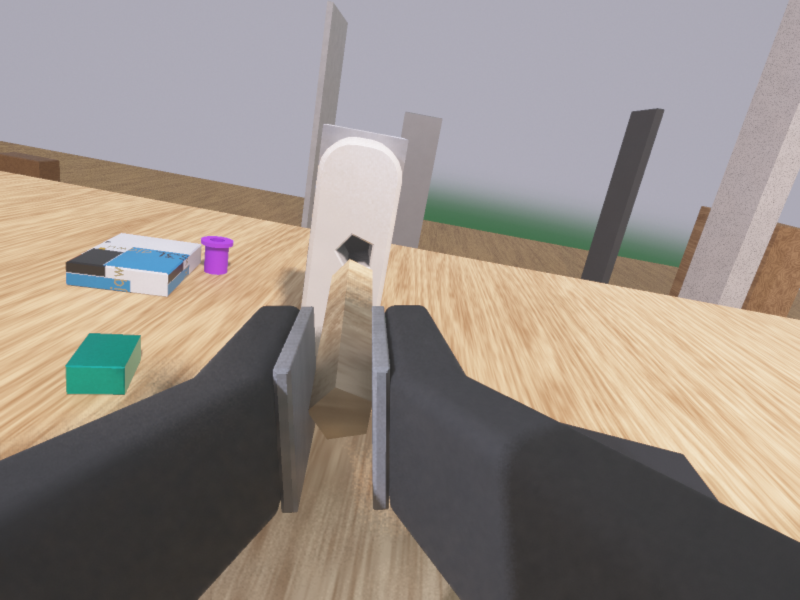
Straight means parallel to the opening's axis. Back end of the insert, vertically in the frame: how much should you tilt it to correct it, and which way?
6°, up
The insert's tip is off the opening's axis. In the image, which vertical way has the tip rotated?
Up
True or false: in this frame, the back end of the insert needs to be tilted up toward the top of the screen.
True
